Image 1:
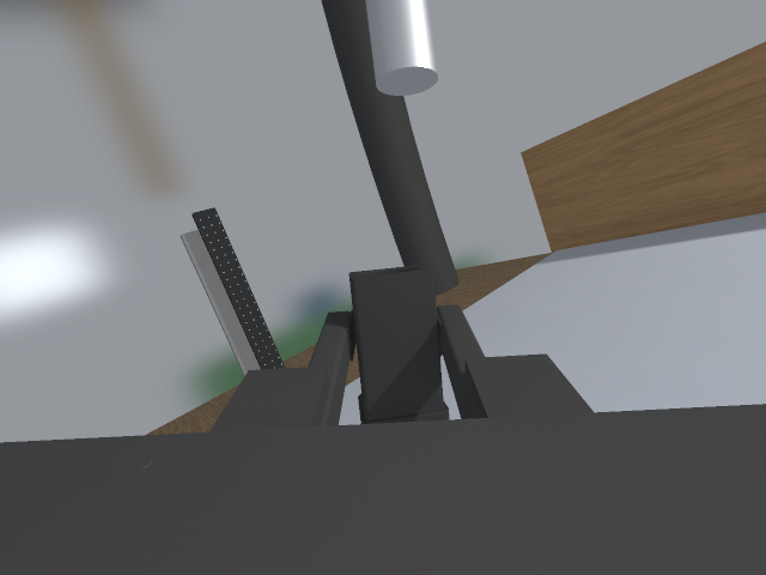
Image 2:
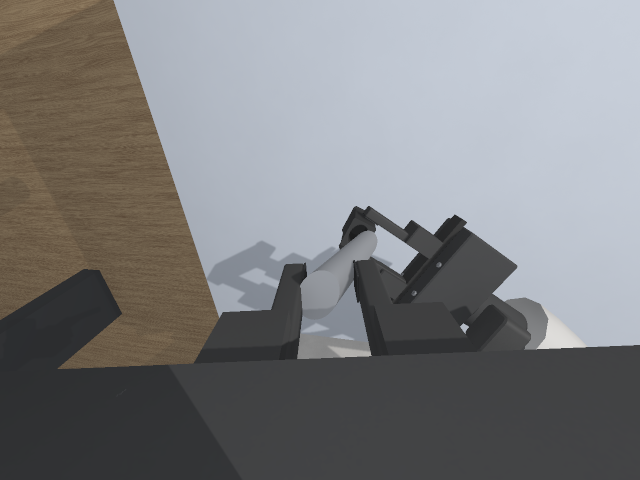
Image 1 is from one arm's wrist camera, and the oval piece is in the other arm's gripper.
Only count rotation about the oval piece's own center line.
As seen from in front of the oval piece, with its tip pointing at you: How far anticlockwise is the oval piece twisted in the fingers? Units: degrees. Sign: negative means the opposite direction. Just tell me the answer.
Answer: 33.0

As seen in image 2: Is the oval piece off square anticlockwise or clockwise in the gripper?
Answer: clockwise

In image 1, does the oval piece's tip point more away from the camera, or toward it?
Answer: toward
